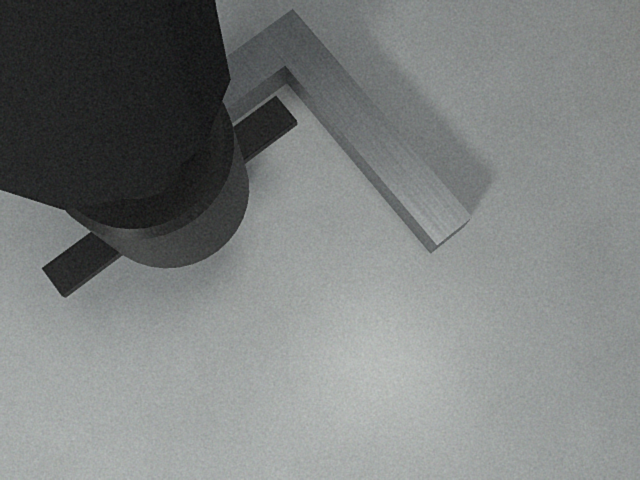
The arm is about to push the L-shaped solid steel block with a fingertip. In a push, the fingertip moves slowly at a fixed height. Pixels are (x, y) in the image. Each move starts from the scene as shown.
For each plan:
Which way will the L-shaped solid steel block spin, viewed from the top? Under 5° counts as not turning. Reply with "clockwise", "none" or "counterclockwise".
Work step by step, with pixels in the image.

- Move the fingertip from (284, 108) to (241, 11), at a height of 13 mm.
Center of mass: (290, 124)
The line of the push goes through the center of mass.
That leaves almost no lever to turn it.
Answer: none

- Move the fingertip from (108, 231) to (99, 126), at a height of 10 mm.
Center of mass: (290, 124)
Looking along the push, its line passes 105 mm left of the center of mass.
Pushing on the left turns it clockwise.
Answer: clockwise

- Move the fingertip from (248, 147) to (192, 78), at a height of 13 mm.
Center of mass: (290, 124)
Looking along the push, its line passes 27 mm left of the center of mass.
Pushing on the left turns it clockwise.
Answer: clockwise

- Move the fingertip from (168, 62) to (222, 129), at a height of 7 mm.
Center of mass: (290, 124)
Looking along the push, its line passes 31 mm right of the center of mass.
Pushing on the right turns it counterclockwise.
Answer: counterclockwise

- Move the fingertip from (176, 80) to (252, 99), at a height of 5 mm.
Center of mass: (290, 124)
Looking along the push, its line passes 11 mm left of the center of mass.
The fingertip meets that side 36° from head-on, so it slides along it, and the force ends up near the center of mass.
Answer: none

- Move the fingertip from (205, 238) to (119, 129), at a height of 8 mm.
Center of mass: (290, 124)
Looking along the push, its line passes 75 mm left of the center of mass.
Pushing on the left turns it clockwise.
Answer: clockwise

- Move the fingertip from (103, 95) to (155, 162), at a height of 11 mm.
Center of mass: (290, 124)
Looking along the push, its line passes 71 mm right of the center of mass.
Pushing on the right turns it counterclockwise.
Answer: counterclockwise

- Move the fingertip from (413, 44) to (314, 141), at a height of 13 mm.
Center of mass: (290, 124)
Looking along the push, its line passes 17 mm left of the center of mass.
Pushing on the left turns it clockwise.
Answer: clockwise
